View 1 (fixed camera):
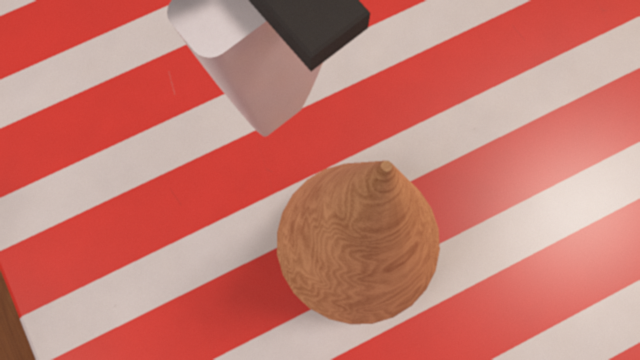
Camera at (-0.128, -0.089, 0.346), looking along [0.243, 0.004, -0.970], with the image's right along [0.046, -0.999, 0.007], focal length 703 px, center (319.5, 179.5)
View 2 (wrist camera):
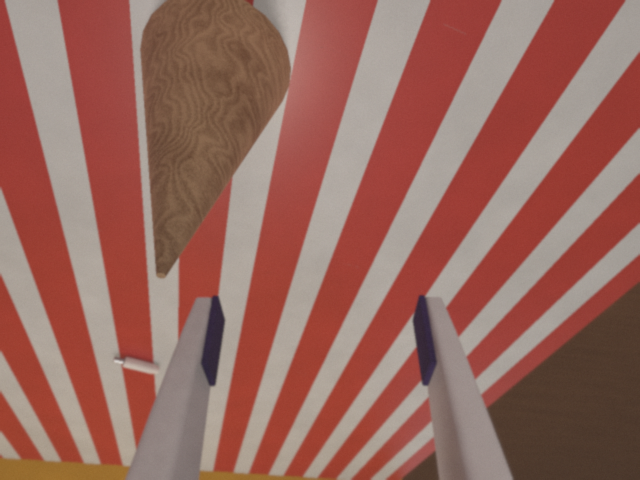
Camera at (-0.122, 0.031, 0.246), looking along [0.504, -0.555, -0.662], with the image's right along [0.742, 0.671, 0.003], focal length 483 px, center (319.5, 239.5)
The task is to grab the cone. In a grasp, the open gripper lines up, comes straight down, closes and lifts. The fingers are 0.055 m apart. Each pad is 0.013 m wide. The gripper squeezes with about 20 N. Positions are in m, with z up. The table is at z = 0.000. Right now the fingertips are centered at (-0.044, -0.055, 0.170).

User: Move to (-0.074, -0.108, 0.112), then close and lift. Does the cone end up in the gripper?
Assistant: Yes.

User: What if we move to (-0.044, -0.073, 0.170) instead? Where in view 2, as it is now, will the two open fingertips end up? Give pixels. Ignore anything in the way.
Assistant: (190, 333) and (371, 333)

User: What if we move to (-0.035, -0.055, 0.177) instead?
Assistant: (247, 343) and (440, 343)

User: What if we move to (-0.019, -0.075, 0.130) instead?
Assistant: (260, 267) and (402, 267)

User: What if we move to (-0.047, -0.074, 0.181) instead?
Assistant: (171, 365) and (362, 365)

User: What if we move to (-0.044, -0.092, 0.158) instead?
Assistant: (167, 323) and (328, 322)

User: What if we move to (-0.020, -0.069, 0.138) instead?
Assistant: (267, 276) and (416, 276)

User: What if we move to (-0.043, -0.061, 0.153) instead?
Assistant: (223, 273) and (398, 272)

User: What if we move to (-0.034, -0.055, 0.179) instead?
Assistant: (249, 348) and (443, 348)
